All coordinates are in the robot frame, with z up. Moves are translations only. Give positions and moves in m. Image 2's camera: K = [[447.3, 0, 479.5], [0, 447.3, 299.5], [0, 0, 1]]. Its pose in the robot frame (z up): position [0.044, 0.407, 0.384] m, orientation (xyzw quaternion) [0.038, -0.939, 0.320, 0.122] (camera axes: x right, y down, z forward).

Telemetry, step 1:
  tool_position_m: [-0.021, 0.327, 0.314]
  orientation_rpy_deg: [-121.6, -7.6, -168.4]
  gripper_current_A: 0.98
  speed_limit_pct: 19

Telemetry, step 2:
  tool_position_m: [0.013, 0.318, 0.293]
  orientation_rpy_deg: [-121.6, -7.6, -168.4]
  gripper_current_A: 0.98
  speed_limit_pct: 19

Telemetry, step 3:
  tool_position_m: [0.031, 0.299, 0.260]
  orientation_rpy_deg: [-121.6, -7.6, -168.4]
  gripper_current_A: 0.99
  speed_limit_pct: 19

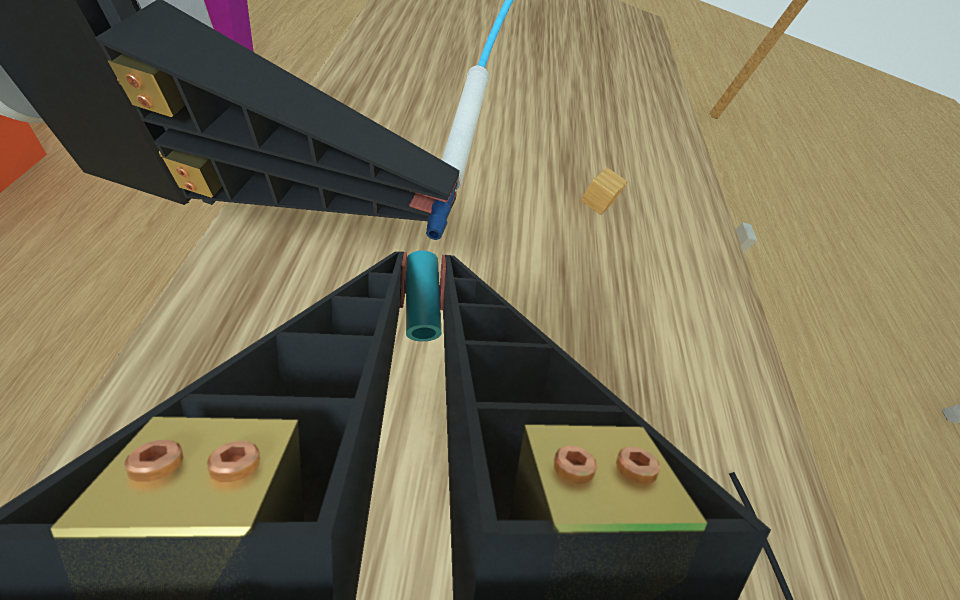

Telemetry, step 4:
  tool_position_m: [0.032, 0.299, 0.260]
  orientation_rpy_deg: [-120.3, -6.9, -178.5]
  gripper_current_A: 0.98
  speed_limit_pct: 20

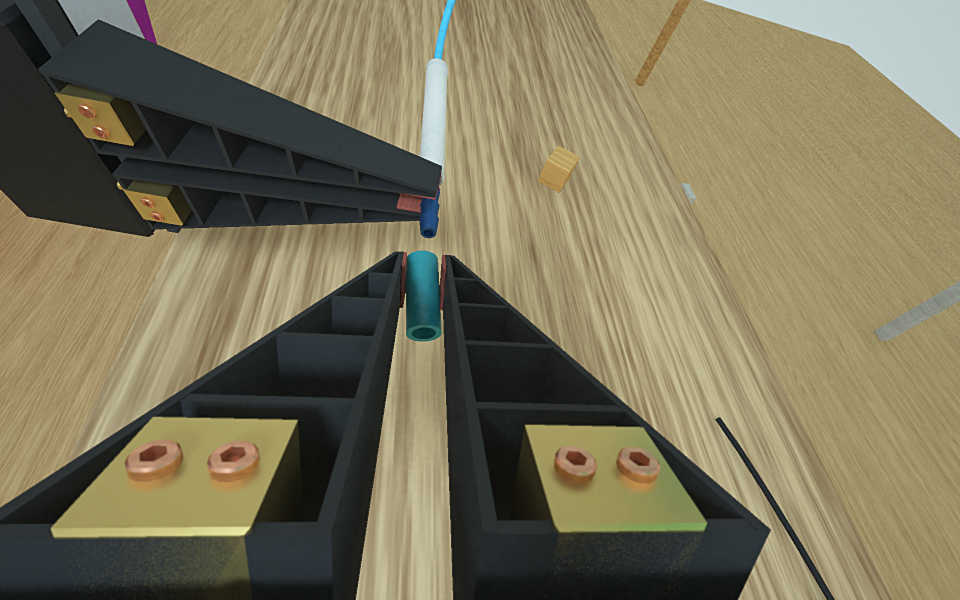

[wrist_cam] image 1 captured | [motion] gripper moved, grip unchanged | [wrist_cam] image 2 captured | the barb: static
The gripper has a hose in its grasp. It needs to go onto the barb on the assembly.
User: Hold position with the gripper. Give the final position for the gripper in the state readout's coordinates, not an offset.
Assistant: [0.032, 0.299, 0.260]

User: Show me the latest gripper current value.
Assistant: 0.98 A

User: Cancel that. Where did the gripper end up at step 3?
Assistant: [0.031, 0.299, 0.260]

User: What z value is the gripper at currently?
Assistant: 0.260
